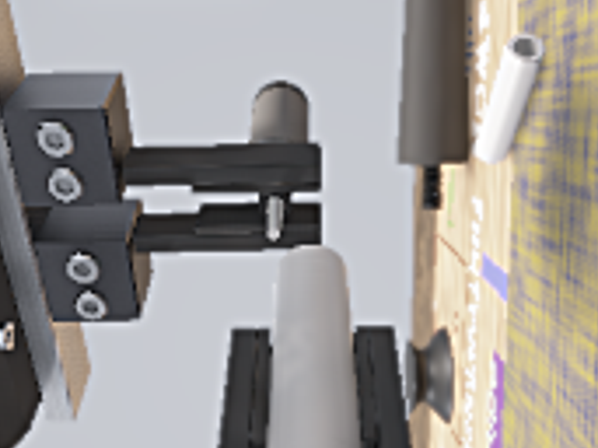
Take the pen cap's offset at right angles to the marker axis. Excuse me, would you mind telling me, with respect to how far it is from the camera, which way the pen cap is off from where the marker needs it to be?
Too far from the camera

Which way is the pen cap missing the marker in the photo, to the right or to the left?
It's missing it to the right.

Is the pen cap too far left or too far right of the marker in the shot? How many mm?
Right, 6 mm

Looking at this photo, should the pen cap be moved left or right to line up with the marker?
It should be moved left.
